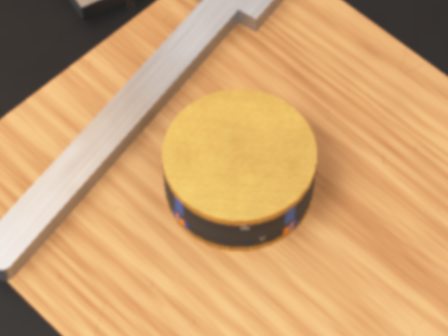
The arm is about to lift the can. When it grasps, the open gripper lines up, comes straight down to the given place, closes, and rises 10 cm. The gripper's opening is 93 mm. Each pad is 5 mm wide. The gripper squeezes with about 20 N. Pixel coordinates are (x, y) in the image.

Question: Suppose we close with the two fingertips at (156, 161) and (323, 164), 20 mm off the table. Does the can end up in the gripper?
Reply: Yes
